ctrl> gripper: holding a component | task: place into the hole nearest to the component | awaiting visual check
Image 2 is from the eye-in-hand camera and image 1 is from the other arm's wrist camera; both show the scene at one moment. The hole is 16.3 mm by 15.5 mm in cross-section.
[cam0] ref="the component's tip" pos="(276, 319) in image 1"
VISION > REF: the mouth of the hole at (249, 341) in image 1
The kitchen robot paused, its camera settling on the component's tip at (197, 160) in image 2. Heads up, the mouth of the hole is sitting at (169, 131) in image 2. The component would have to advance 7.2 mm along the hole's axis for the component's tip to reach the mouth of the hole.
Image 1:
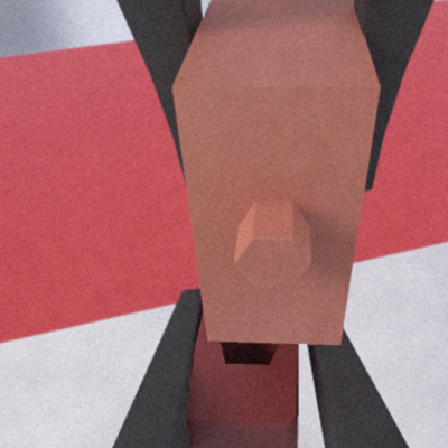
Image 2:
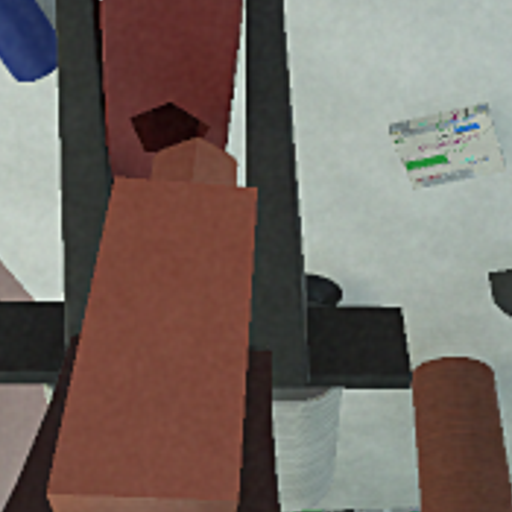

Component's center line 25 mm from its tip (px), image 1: (277, 235)
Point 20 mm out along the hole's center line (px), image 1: (244, 277)
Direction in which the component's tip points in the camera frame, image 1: [0.02, 0.72, 0.69]
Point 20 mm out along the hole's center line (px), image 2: (152, 211)
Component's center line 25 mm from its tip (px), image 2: (181, 279)
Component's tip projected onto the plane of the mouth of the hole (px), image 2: (201, 133)
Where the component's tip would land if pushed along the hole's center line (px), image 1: (276, 340)
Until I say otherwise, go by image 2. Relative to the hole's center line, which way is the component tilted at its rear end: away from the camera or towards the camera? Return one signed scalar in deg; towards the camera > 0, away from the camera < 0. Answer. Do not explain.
-4
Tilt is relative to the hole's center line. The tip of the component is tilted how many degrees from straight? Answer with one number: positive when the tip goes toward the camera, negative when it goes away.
+4°
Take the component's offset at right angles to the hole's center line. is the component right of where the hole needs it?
yes
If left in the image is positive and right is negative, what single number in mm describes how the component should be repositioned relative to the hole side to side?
+6.4 mm
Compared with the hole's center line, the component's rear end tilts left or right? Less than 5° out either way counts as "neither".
neither
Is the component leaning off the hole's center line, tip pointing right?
No
